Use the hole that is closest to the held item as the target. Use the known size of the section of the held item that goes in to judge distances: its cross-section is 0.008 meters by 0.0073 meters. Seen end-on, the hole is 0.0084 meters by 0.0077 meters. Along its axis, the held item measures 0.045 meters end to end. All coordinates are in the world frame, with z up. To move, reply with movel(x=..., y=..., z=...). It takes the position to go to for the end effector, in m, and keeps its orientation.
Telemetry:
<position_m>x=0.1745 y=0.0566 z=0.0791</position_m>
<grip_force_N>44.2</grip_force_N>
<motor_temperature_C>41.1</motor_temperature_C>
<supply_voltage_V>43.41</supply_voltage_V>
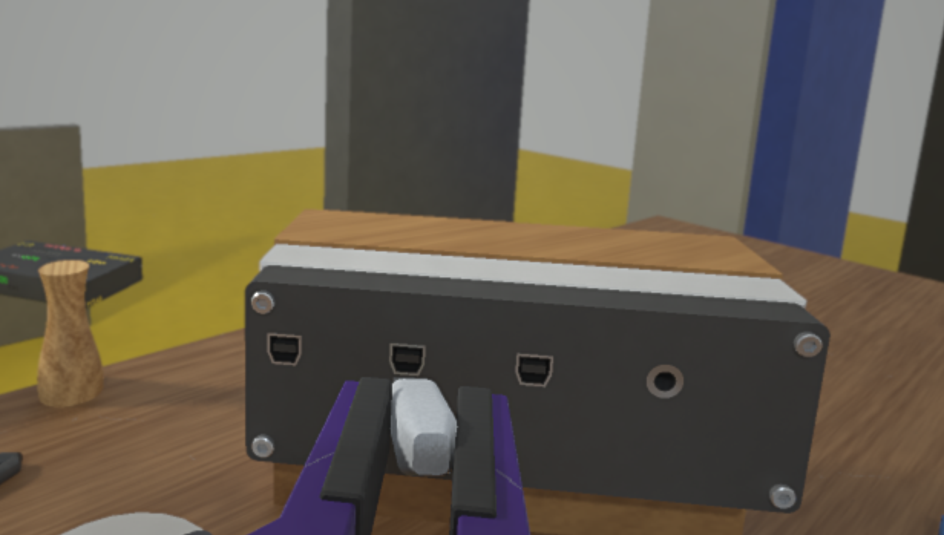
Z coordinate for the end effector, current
0.0791 m
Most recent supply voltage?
43.41 V
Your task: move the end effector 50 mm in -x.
movel(x=0.1245, y=0.0566, z=0.0791)
